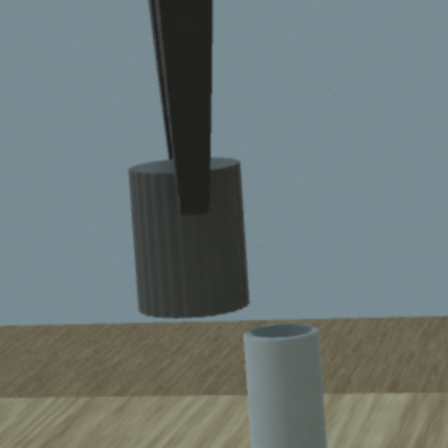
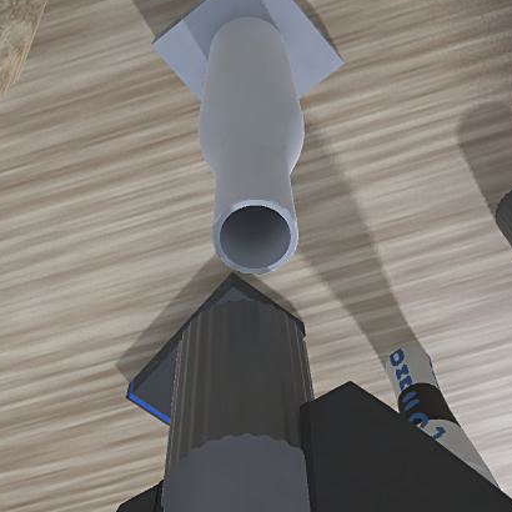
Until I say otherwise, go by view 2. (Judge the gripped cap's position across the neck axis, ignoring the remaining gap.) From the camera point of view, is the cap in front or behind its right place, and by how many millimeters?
Behind, 18.3 mm
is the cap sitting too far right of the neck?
no
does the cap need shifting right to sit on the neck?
yes
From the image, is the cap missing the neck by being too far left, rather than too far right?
Yes
